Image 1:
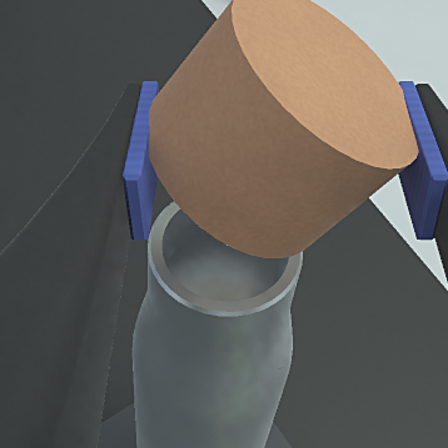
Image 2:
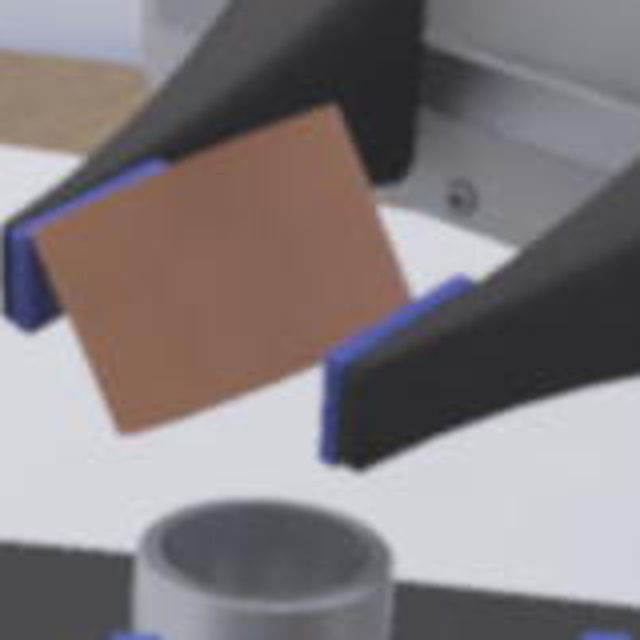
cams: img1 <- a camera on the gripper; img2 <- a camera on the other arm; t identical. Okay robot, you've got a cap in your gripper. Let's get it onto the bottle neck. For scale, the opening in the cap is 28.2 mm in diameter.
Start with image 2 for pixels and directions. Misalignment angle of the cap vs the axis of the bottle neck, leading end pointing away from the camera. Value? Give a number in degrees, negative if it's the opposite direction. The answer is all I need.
-16
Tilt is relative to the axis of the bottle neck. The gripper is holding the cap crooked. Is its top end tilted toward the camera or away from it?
away
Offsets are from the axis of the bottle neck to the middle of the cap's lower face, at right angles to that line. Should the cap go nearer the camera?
No
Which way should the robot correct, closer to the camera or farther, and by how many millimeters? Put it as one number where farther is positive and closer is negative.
+0.8 mm
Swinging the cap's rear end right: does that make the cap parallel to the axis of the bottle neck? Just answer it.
yes
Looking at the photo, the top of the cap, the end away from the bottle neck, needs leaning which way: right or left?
right
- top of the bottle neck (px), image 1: [226, 244]
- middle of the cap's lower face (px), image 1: [236, 166]
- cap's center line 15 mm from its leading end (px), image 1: [296, 105]
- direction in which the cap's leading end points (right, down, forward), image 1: [-0.57, 0.60, 0.55]
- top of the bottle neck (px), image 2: [265, 547]
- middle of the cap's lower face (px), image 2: [269, 374]
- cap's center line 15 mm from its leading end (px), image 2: [212, 237]
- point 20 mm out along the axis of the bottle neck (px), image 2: [275, 369]
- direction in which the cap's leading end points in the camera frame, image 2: [0.38, 0.89, 0.25]
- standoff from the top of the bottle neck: 19.7 mm
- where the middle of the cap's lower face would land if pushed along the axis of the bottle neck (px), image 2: [259, 550]
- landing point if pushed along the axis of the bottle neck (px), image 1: [226, 239]
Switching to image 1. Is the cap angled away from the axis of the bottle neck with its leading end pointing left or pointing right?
left
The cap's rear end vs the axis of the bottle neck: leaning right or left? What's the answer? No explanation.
right
